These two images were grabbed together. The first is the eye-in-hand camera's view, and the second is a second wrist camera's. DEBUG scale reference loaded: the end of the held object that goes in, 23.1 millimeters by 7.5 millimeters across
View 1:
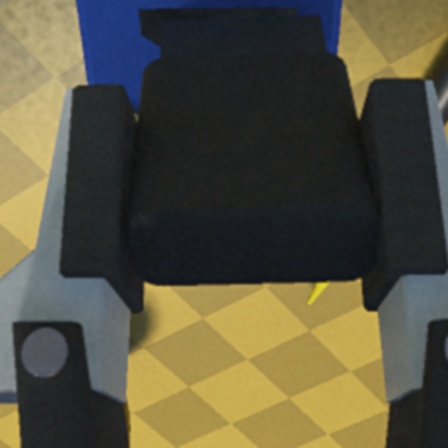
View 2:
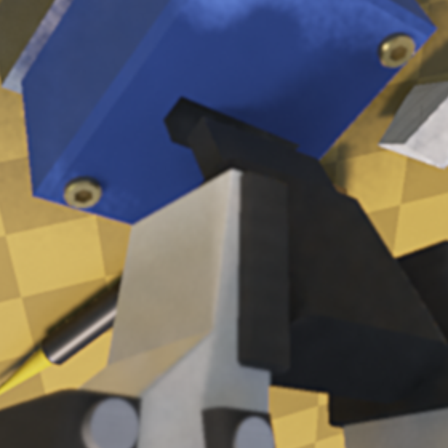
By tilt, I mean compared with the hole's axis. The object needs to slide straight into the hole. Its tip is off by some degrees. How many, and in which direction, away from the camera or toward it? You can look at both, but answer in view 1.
4 degrees, away from the camera.
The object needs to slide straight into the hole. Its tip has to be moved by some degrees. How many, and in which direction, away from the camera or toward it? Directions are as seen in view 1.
4 degrees, toward the camera.
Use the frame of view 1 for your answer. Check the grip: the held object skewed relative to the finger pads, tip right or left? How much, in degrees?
left, 1 degree
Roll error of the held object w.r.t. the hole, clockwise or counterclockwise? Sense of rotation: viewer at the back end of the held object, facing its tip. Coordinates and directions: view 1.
counterclockwise
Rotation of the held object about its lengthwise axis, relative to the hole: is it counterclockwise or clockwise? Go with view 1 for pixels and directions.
counterclockwise
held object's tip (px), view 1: [241, 37]
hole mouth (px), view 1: [218, 29]
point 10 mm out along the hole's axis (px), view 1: [218, 72]
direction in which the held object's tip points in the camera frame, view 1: [0.02, -0.54, 0.84]
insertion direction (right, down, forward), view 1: [0.03, -0.60, 0.80]
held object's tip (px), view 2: [249, 155]
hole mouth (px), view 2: [228, 140]
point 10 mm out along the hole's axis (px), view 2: [245, 183]
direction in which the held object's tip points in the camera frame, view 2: [-0.32, -0.60, 0.73]
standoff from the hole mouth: 0.0021 m
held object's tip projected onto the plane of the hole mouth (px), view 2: [246, 146]
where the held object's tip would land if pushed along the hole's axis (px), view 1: [241, 29]
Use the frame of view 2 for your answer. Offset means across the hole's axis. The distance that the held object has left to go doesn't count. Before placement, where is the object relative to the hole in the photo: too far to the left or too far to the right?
It's too far to the right.
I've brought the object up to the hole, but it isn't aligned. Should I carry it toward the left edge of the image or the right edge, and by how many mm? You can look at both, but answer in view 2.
The left edge, 2.2 mm
